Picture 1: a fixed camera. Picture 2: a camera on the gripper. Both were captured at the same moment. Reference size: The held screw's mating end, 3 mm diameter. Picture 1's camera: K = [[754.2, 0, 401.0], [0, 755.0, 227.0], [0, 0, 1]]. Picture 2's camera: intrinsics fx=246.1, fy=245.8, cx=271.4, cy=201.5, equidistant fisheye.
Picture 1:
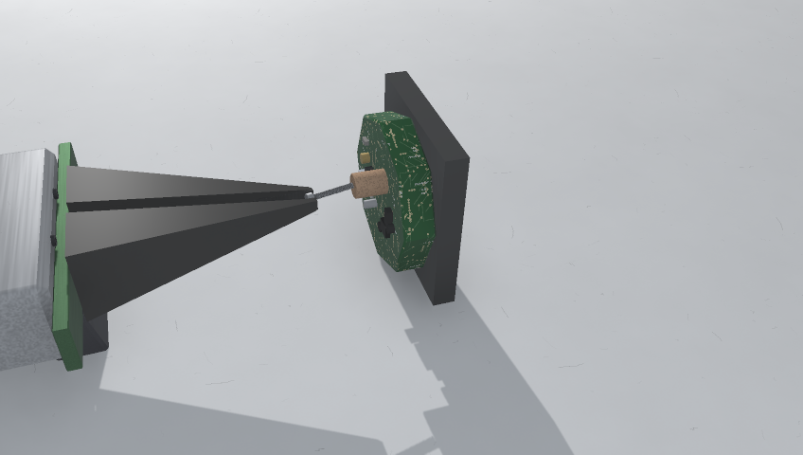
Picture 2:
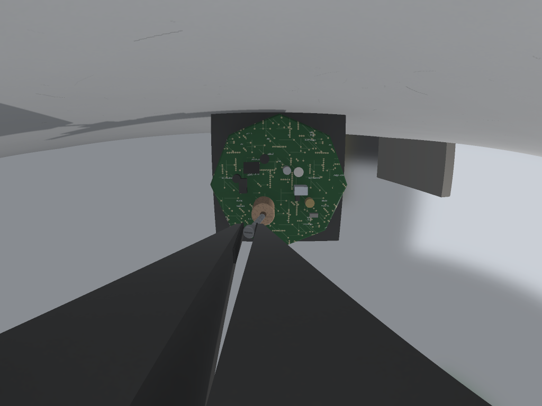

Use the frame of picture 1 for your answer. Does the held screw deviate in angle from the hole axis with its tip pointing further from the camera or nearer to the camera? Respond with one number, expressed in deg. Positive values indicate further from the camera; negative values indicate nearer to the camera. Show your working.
If it were straight, the held screw would be seen about 77° from end-on
It's seen about 67° from end-on
Its back end leans 77 - 67 = 10° nearer to the camera, so its tip points further from the camera
Answer: 10
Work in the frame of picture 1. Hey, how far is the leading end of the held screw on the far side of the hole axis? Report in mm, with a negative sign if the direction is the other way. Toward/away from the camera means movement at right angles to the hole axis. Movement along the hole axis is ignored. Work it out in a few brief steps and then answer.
Picture 1: tip at [352, 185], hole at [353, 186]
Picture 2: tip at [262, 216], hole at [262, 214]
Let g be the gap along the axis, d the offset away from picture 1's camera, and s the offset downward in picture 1
s ≈ -0.4 mm
In picture 1 it looks 0.3 mm out along the axis: 0.98 g + 0.22 d = 0.3
In picture 2 it looks -0.1 mm across the axis (right is positive): 0.74 d - 0.68 s = -0.1
Solving: g = 0.4 mm, d = -0.5 mm
Answer: -0.5
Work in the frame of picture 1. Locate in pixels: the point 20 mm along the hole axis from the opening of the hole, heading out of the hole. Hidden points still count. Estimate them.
[313, 192]
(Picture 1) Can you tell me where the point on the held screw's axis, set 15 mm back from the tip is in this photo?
[324, 194]
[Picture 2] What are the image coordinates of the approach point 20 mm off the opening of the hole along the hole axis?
[261, 228]
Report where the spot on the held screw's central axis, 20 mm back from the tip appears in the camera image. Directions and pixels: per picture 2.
[251, 229]
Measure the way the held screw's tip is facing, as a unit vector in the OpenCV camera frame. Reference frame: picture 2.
[0.22, -0.25, 0.94]
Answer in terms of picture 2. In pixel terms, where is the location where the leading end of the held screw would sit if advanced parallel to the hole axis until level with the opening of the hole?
[262, 215]
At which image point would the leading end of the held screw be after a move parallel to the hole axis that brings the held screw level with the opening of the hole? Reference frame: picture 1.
[353, 185]
